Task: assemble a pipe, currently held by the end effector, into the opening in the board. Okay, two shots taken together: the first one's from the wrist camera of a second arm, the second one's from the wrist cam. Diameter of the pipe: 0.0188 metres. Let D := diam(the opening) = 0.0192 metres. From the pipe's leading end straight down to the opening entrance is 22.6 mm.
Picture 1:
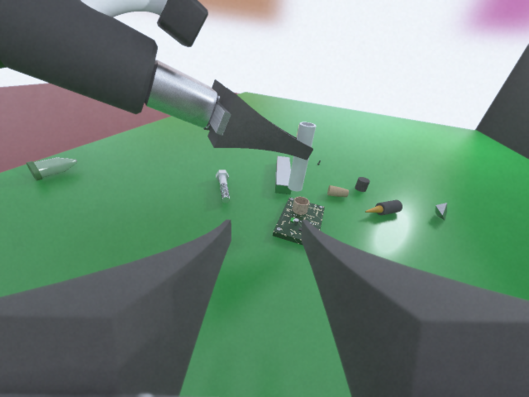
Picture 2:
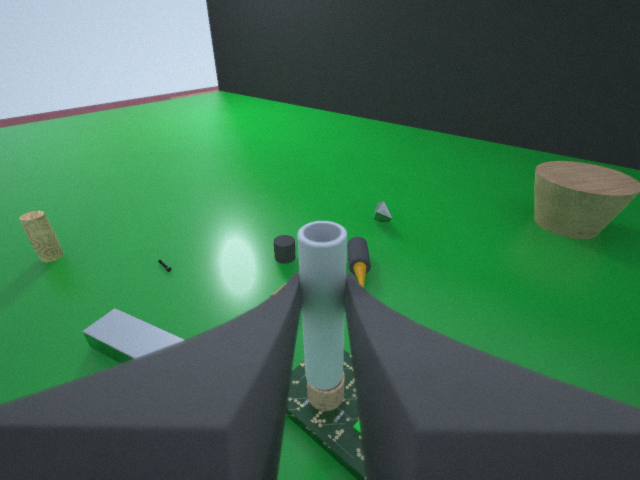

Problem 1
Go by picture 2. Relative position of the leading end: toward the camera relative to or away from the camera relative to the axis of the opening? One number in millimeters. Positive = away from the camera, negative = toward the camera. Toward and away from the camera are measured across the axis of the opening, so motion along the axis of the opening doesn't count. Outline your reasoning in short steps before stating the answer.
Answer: Picture 2: leading end at (324, 372), opening at (325, 376)
Picture 1: leading end at (295, 187), opening at (301, 200)
Let g be the gap along the axis, d the offset away from picture 2's camera, and s the offset to the right in picture 2
s ≈ -1.0 mm
In picture 2 it looks 1.6 mm out along the axis: 0.6 g + 0.8 d = 1.6
In picture 1 it looks 14.8 mm out along the axis: 0.84 g + 0.32 d - 0.43 s = 14.8
Solving: g = 22.9 mm, d = -15.2 mm
Final answer: -15.2

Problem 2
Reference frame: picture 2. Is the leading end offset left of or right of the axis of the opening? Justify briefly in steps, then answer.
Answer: Leading end at (324, 372), opening at (325, 376)
Gap along the axis ≈ 22.6 mm
Pushed straight in, it lands at (323, 400)
Its miss has a component of 1.7 px left
Scale that way ≈ 1.81 px/mm
Offset = 1.7 / 1.81 = 0.9 mm
Final answer: left

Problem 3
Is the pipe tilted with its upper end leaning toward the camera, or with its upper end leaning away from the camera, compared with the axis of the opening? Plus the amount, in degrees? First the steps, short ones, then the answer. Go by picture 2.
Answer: If it were straight, the pipe would be seen about 37° from end-on
It's seen about 37° from end-on
Its upper end leans 37 - 37 = 0°
Final answer: 0°
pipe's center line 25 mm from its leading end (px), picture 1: (298, 170)
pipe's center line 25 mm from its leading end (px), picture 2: (323, 338)
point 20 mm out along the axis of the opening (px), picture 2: (326, 352)
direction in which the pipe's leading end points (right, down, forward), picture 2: [0.01, 0.85, 0.53]
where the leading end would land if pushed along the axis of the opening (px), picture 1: (292, 201)
